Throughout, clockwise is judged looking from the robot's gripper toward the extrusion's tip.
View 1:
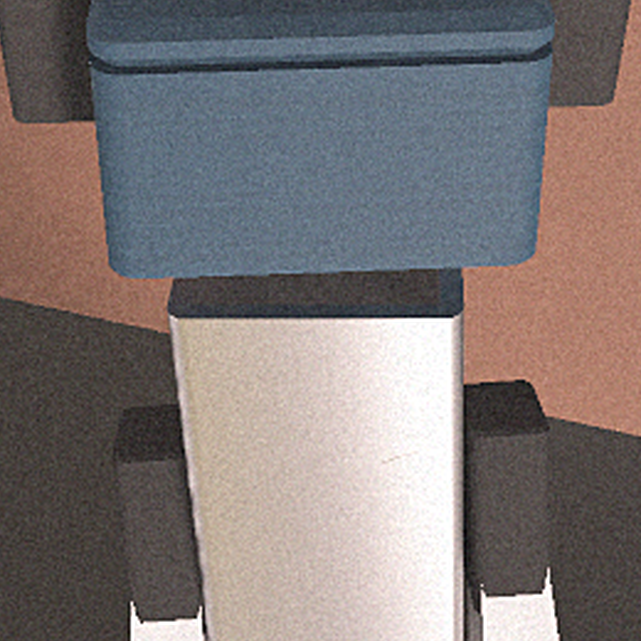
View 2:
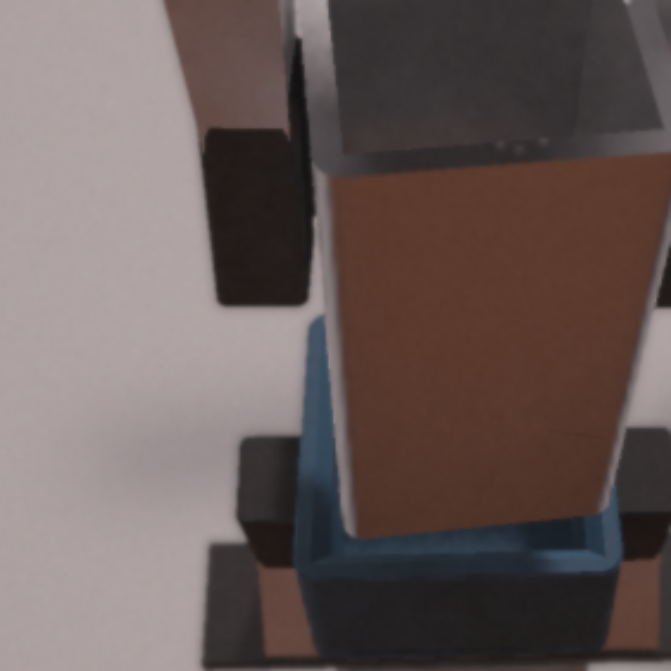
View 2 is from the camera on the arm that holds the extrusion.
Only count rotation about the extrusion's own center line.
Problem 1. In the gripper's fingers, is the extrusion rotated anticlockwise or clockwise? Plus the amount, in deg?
Anticlockwise, 6°
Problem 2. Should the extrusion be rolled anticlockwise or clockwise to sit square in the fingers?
Clockwise
